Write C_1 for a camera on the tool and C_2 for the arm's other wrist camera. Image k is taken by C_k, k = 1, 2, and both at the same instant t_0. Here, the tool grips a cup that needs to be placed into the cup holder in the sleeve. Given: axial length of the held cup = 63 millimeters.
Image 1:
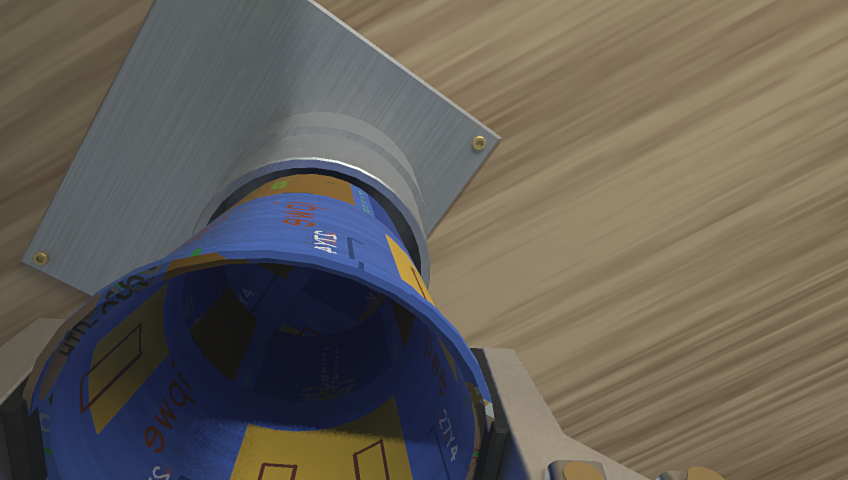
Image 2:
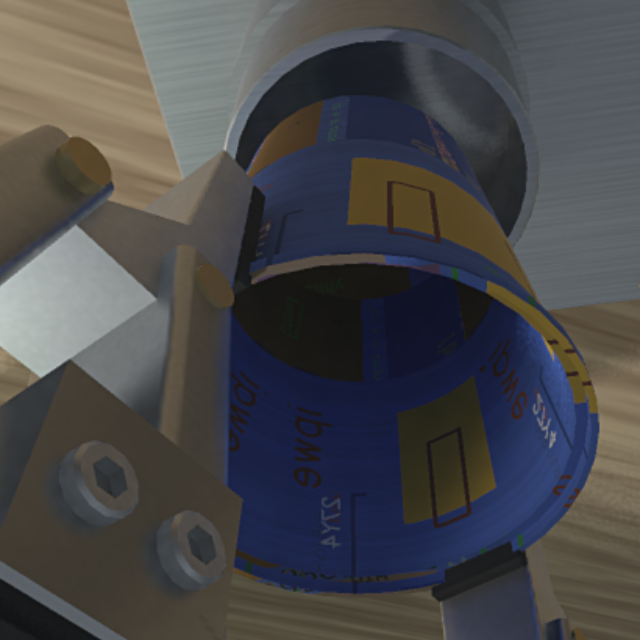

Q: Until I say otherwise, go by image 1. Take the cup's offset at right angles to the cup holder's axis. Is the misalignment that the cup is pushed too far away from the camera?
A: No
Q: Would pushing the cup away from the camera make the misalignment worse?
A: No
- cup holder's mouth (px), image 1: [311, 274]
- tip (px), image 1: [312, 260]
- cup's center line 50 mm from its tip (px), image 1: [283, 395]
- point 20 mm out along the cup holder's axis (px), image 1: [303, 316]
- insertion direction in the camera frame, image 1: [-0.10, -0.37, 0.92]
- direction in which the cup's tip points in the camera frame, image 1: [-0.10, -0.38, 0.92]
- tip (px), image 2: [359, 206]
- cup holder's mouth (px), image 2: [380, 187]
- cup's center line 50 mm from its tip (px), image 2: [359, 386]
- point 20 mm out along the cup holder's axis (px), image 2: [382, 246]
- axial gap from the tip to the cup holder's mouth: 2.0 mm
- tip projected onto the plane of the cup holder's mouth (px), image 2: [359, 201]
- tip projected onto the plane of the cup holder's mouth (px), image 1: [313, 257]
